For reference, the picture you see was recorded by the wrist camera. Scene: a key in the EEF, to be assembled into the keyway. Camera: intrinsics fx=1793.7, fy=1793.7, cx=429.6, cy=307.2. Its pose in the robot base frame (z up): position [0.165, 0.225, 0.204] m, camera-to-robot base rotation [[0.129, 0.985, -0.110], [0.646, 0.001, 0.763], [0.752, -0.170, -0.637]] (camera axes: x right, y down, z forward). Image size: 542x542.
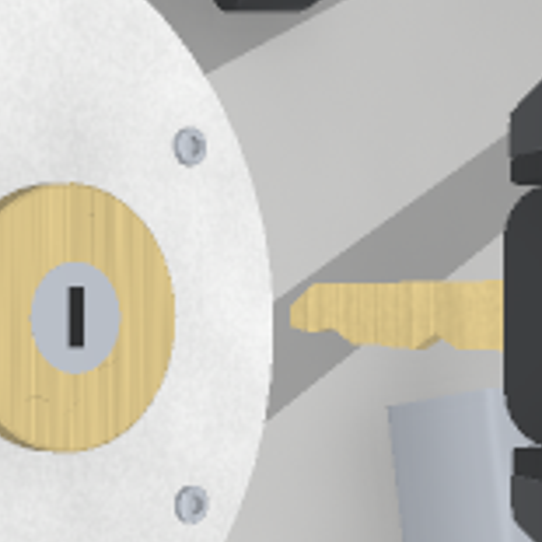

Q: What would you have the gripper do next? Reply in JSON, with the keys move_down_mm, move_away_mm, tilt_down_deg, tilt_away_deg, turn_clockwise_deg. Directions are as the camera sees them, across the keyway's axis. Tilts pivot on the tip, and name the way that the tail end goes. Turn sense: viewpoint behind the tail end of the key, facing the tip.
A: {"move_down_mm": 0.0, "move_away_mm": -0.1, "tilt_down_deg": 0, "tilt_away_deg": 0, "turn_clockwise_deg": 0}
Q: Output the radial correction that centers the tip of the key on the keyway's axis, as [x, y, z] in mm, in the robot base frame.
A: [0.0, -0.1, 0.0]
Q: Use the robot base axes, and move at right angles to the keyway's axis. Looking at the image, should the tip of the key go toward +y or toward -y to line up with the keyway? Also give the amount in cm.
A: 0.01 cm -y
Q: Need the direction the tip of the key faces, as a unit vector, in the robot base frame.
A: [-0.16, 0.00, -0.99]
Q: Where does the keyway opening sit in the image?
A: [76, 317]
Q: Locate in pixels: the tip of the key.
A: [296, 316]
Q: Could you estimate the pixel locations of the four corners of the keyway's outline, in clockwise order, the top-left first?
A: [67, 287], [84, 287], [84, 347], [67, 347]
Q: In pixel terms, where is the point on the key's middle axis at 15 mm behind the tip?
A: [415, 316]
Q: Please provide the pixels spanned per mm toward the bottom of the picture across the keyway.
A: 9.3
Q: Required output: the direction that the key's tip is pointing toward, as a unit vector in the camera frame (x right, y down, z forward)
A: [-0.76, 0.01, 0.65]
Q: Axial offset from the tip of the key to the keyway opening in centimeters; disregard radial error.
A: 3.32 cm
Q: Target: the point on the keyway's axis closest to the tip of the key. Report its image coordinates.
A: [296, 316]
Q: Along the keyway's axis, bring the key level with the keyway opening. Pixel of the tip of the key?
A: [76, 317]
